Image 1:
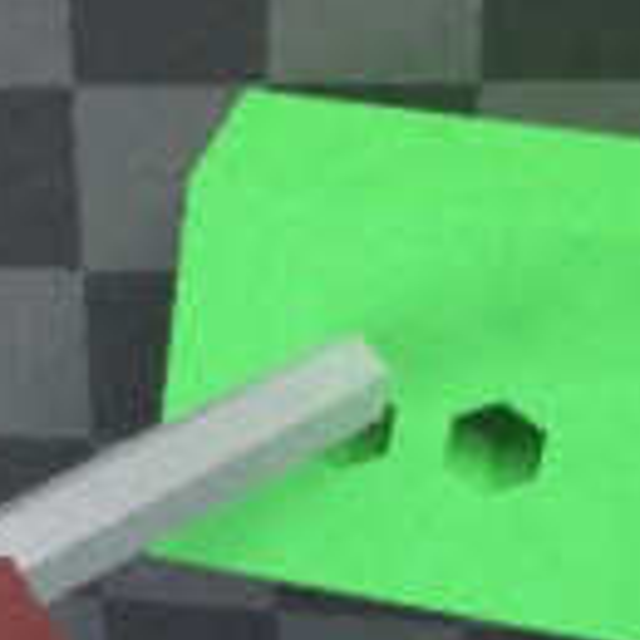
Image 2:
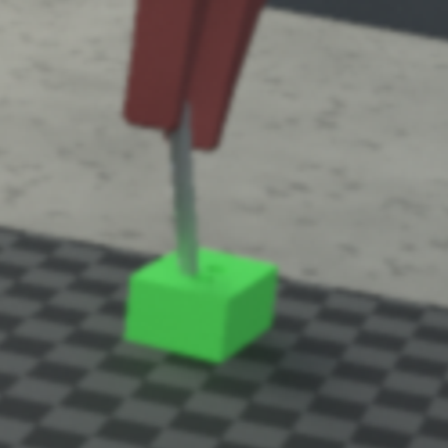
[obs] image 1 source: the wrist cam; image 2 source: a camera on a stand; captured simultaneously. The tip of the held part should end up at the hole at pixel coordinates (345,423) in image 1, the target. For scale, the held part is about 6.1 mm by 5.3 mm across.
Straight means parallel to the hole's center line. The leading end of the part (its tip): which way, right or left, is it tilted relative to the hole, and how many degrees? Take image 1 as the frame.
Right, 26°
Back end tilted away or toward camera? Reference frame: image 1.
away
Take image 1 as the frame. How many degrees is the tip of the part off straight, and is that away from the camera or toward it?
9°, toward the camera
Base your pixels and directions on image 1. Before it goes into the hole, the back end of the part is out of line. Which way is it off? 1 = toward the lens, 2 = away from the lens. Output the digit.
2
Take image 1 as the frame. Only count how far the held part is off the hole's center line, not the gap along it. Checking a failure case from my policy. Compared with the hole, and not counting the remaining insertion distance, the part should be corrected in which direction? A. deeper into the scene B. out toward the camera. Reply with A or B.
A
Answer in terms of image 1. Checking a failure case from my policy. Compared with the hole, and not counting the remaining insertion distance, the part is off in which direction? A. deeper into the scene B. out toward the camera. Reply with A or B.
B
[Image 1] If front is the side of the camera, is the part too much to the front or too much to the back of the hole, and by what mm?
Too much to the front, 3.8 mm.
